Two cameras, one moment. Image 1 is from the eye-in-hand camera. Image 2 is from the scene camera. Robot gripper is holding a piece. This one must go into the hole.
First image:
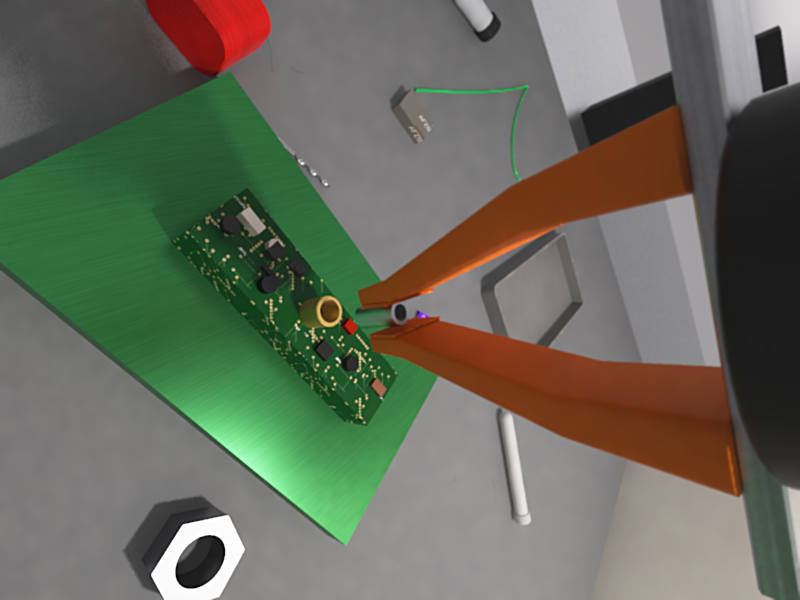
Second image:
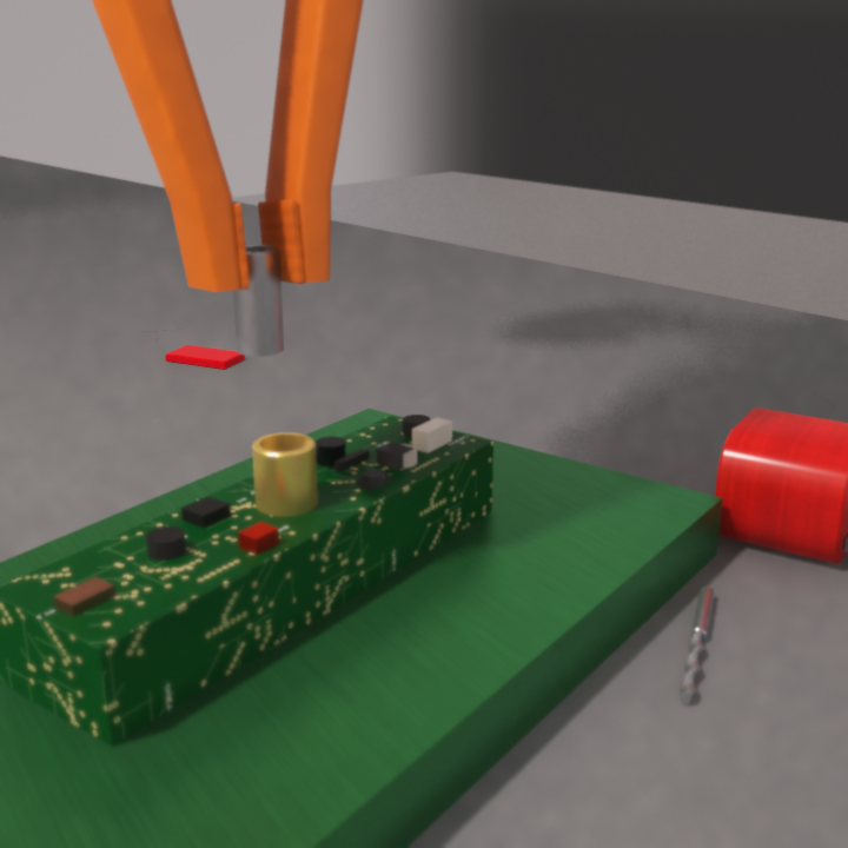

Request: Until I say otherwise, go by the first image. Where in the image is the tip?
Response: (364, 316)

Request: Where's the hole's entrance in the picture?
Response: (330, 311)

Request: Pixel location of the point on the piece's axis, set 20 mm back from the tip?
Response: (397, 312)

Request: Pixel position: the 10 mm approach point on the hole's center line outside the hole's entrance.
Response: (343, 309)

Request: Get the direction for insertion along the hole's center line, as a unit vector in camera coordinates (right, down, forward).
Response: [-0.70, 0.10, 0.71]

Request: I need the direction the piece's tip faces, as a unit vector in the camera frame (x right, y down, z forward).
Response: [-0.70, 0.10, 0.71]

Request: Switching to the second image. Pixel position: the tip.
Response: (260, 349)

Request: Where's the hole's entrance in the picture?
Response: (283, 442)

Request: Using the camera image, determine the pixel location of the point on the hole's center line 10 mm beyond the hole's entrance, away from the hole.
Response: (281, 400)

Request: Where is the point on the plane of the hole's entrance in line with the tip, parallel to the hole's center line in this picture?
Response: (265, 446)

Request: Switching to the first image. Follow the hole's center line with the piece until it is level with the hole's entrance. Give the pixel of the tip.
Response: (333, 319)

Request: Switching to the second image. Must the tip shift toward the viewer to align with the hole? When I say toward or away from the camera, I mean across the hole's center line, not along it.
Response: No

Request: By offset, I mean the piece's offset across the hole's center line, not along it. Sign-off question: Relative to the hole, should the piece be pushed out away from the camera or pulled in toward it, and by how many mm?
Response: Out away from the camera, 1.7 mm

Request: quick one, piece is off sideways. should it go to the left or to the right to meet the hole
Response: to the right

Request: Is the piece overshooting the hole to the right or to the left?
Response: left
